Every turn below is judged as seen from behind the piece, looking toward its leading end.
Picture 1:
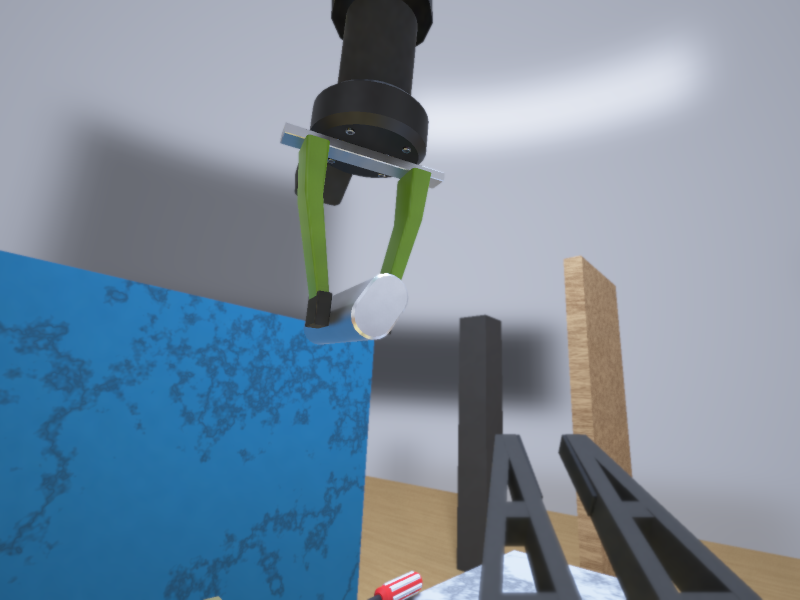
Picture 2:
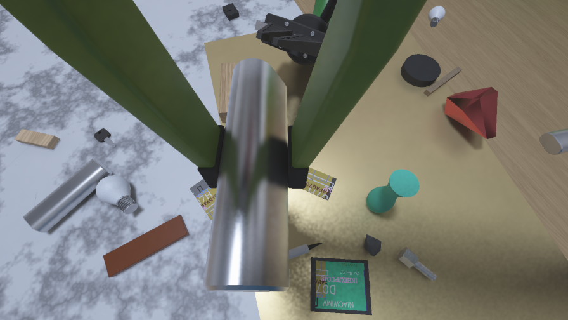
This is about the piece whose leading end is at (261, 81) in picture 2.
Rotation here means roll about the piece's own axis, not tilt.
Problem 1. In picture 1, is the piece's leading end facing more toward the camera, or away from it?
Toward
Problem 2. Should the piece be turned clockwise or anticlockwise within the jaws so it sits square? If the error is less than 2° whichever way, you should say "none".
Clockwise
